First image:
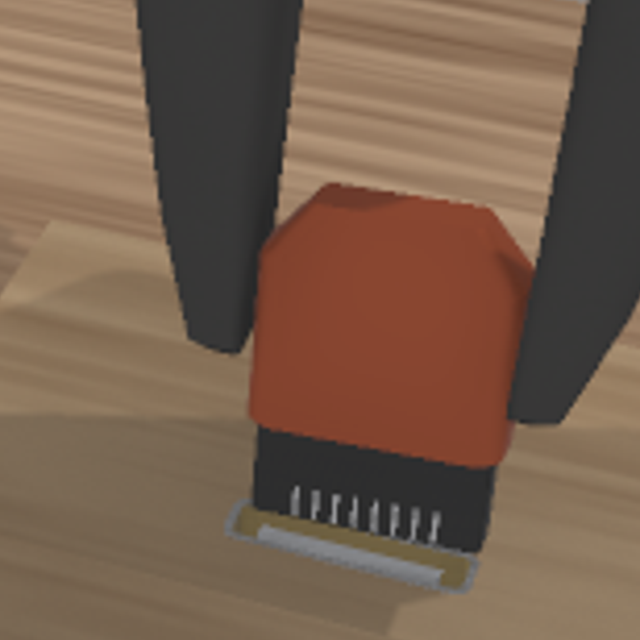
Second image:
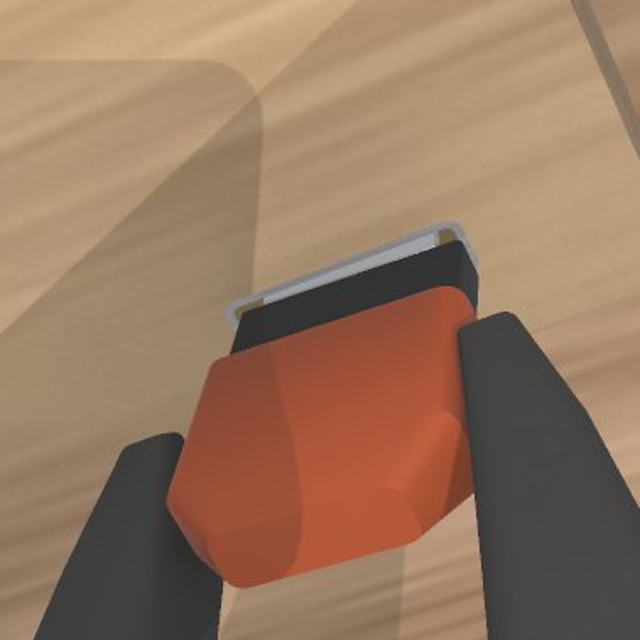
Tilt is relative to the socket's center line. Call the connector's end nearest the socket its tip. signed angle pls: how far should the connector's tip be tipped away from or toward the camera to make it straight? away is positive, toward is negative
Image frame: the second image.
-5°

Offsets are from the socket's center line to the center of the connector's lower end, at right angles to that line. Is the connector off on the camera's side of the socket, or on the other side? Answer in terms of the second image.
the camera's side

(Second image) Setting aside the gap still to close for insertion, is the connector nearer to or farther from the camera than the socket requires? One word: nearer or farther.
nearer

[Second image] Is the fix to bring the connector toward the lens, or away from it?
Away from the lens, 1.4 mm.

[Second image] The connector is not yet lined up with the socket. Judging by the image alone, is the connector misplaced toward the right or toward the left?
Toward the right

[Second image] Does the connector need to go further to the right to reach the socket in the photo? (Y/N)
N

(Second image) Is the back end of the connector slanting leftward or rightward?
It slants leftward.
